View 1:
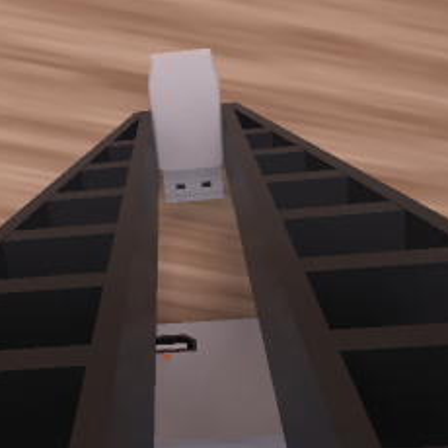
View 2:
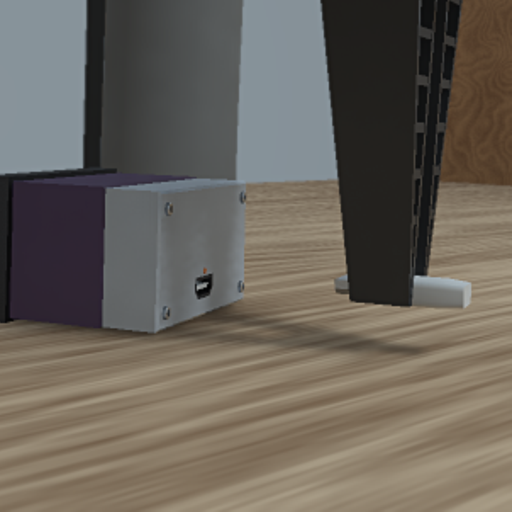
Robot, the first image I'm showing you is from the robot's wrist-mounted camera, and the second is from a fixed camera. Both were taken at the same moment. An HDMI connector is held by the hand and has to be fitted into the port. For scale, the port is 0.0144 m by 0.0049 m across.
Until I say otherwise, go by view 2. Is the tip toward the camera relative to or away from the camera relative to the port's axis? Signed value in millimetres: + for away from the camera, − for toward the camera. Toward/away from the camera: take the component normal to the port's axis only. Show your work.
View 2: tip at (340, 284), port at (203, 286)
View 1: tip at (194, 197), port at (166, 343)
Let g be the gap along the axis, d the offset away from view 2's camera, and s the offset downward in view 2
s ≈ -4.6 mm
In view 2 it looks 40.2 mm out along the axis: 0.95 g + 0.32 d = 40.2
In view 1 it looks 11.2 mm across the axis (right is positive): -0.98 d + 0.22 s = 11.2
Solving: g = 46.5 mm, d = -12.5 mm
Answer: -12.5
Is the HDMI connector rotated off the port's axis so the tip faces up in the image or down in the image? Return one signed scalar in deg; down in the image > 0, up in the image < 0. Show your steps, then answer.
Tip at (340, 284)
30 mm back along its center line: (444, 293)
If it were straight, that would be at (444, 293)
The difference has a component of 0.0 px up in the image
At about 3.48 px/mm, that's 0.0 / 3.48 = 0.0 mm
Its rear end leans asin(0.0 / 30) = 0° that way
Answer: 0
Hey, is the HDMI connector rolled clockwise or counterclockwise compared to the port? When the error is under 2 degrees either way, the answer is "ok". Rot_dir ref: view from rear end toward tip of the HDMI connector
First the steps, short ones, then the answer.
Across its tip, its midline runs from (339, 291) to (340, 276)
Matched to the port, that would run from (339, 291) to (340, 276)
So it's rolled about 0°
Answer: ok
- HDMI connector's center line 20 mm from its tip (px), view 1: (187, 120)
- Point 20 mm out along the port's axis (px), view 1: (159, 281)
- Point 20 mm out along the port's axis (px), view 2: (263, 292)
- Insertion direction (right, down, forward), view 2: [-0.87, -0.02, 0.49]
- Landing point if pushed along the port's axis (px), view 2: (192, 271)
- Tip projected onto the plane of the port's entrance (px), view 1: (210, 357)
